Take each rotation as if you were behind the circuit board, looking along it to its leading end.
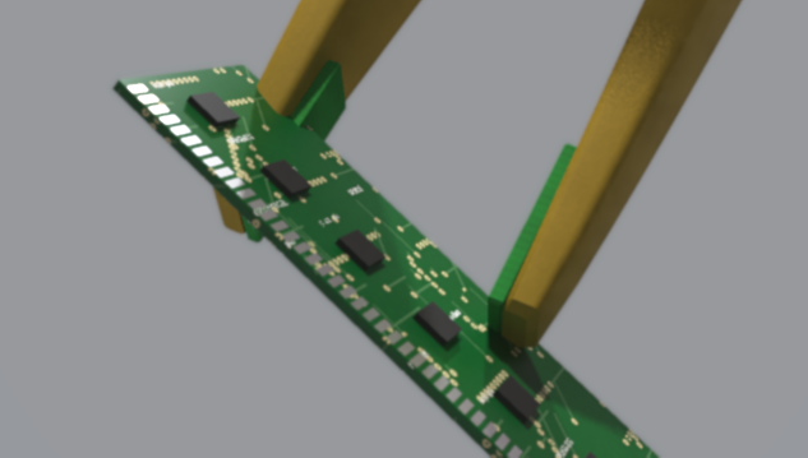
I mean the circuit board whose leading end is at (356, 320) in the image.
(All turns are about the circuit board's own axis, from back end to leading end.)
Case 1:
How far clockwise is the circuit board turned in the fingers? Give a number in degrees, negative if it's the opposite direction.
-23
